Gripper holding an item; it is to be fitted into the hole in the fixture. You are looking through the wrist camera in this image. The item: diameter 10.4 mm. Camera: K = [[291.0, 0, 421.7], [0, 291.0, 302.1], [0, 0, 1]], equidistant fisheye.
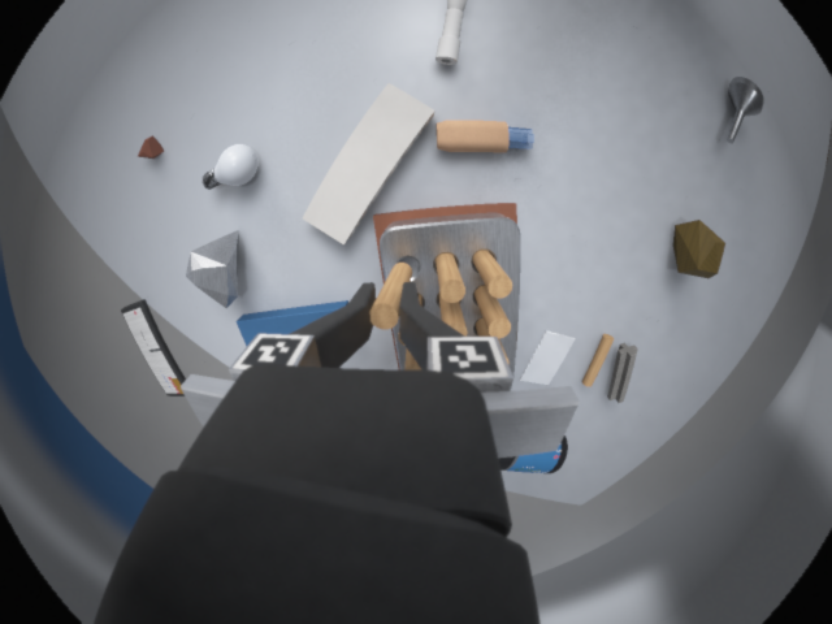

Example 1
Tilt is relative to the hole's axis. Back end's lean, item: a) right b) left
b

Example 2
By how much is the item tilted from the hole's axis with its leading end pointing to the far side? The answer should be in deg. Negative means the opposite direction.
-1

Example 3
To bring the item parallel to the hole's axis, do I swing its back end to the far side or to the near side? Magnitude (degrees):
near side, 1 deg

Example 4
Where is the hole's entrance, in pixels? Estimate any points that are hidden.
(408, 268)

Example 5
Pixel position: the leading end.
(402, 272)

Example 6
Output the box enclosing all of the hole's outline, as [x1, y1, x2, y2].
[396, 257, 419, 279]

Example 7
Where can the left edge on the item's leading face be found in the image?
(391, 270)

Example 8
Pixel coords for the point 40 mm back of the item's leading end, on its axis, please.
(387, 308)

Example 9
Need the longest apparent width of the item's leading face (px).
21 px

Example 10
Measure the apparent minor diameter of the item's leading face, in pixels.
19 px

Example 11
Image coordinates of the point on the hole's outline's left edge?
(396, 266)

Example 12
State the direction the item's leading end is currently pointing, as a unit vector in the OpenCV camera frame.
[0.07, -0.42, 0.90]

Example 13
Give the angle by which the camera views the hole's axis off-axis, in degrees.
19 deg

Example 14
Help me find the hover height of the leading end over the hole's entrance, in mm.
8 mm

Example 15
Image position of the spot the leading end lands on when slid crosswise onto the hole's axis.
(407, 273)

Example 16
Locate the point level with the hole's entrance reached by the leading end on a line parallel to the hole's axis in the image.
(403, 267)

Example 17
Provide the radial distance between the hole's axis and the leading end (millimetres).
3 mm
